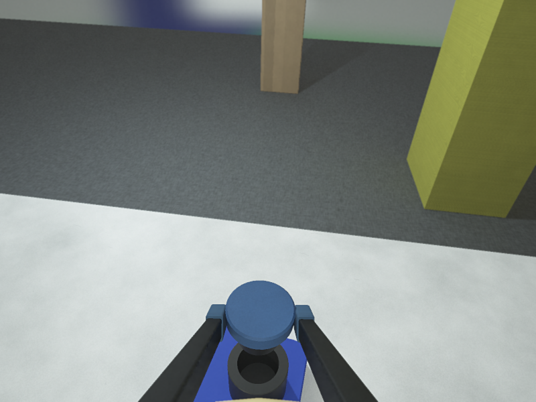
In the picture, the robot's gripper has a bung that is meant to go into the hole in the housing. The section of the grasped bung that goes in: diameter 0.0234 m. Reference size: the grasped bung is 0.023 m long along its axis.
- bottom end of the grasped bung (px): [258, 334]
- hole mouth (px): [258, 362]
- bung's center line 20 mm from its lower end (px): [260, 311]
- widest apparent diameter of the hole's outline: 42 px
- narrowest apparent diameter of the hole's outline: 40 px
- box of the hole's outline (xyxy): [237, 343, 278, 383]
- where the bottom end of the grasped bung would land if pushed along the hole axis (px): [257, 369]
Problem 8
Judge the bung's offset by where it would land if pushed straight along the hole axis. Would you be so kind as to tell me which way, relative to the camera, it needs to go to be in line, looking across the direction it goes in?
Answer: Away from the camera
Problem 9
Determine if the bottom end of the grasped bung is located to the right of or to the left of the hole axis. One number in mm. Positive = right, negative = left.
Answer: -0.2
